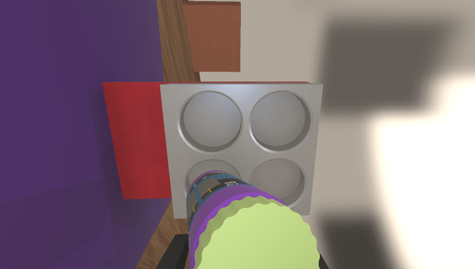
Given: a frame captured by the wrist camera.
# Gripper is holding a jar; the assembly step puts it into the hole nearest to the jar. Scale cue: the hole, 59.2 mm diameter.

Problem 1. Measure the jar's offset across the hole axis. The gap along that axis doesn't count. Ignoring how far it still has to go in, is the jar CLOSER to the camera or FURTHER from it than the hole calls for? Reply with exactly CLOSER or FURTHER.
CLOSER
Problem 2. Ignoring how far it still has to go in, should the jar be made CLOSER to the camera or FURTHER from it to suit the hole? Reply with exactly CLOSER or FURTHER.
FURTHER
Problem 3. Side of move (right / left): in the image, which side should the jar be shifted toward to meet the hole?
Left
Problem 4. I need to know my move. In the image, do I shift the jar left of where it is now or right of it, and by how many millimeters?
Left of it, 3 mm
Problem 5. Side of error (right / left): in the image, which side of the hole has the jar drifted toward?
Right
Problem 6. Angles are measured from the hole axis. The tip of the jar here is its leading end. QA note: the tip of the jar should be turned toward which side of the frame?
Right
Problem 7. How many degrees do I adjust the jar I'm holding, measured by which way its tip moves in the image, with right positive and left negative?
10°
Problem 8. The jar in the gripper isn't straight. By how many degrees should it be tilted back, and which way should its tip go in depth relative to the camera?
23°, tip toward the camera
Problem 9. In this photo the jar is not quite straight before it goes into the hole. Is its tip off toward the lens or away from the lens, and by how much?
Away from the lens, 23°
